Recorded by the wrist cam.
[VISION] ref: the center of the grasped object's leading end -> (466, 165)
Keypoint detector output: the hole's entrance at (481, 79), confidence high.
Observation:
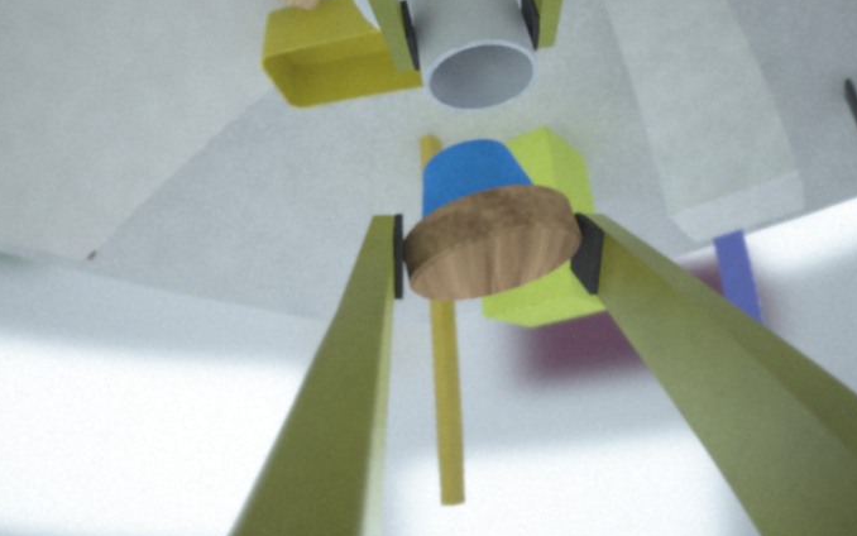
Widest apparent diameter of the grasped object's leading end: 89 px
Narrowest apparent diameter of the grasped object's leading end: 44 px
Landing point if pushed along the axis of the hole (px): (449, 73)
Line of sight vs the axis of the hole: 54°

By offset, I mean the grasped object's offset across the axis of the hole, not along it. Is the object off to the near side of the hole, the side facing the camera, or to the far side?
near

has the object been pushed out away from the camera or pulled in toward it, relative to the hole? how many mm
pulled in toward the camera, 6.0 mm
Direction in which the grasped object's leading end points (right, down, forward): [-0.20, -0.89, 0.42]
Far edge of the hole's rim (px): (486, 107)

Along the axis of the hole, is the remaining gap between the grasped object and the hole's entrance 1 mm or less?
No

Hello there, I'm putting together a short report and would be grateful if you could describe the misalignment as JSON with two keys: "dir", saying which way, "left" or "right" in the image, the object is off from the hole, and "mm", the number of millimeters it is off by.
{"dir": "left", "mm": 9.3}

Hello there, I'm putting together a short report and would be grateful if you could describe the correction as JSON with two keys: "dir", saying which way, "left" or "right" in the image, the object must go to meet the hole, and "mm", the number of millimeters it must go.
{"dir": "right", "mm": 9.3}
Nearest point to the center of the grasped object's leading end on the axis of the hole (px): (501, 168)

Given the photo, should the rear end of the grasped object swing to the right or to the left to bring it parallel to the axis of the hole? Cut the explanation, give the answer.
Left
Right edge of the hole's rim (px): (533, 69)
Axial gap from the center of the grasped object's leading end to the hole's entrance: 31.5 mm
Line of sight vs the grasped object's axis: 60°
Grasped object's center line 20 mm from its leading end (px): (486, 231)
